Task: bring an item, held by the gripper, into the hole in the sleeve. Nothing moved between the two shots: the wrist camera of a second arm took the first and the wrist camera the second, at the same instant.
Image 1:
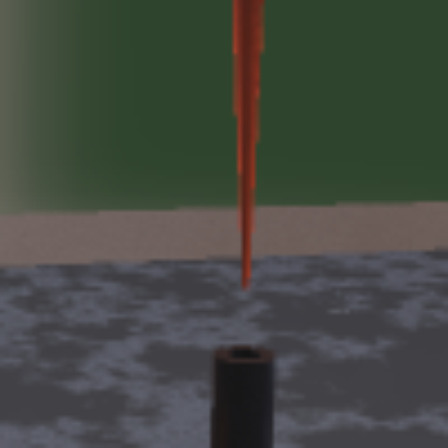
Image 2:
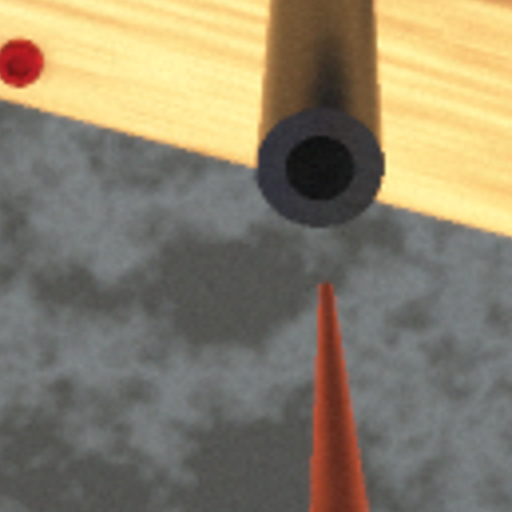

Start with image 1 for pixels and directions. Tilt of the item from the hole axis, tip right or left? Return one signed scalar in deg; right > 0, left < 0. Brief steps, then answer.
Tip at (246, 288)
30 mm back along its center line: (247, 121)
If it were straight, that would be at (253, 119)
The difference has a component of 5.9 px left
At about 5.87 px/mm, that's 5.9 / 5.87 = 1.0 mm
Its back end leans asin(1.0 / 30) = 2° that way, so its tip points right
Answer: 2
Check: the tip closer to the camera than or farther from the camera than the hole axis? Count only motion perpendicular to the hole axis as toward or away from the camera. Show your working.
Image 1: tip at (246, 288), hole at (245, 354)
Image 2: tip at (326, 288), hole at (320, 168)
Let g be the gap along the axis, d the offset away from image 1's camera, and s the offset to the right in image 1
s ≈ -0.3 mm
In image 1 it looks 11.5 mm out along the axis: 0.96 g + 0.29 d = 11.5
In image 2 it looks 9.2 mm out along the axis: 0.45 g + 0.89 d + 0.06 s = 9.2
Solving: g = 10.4 mm, d = 5.1 mm
Answer: farther
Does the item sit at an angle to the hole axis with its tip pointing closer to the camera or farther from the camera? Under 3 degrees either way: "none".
farther
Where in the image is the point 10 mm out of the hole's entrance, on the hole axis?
(247, 298)
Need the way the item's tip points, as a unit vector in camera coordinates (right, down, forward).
[-0.02, 0.96, 0.29]
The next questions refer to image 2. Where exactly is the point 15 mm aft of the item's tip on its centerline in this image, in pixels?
(331, 383)
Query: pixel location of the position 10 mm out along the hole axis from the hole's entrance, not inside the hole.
(319, 227)
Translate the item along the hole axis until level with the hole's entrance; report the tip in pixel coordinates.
(326, 223)
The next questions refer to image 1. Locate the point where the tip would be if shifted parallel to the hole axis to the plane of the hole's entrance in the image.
(243, 346)
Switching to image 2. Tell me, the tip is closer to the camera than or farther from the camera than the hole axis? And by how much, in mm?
5.0 mm farther
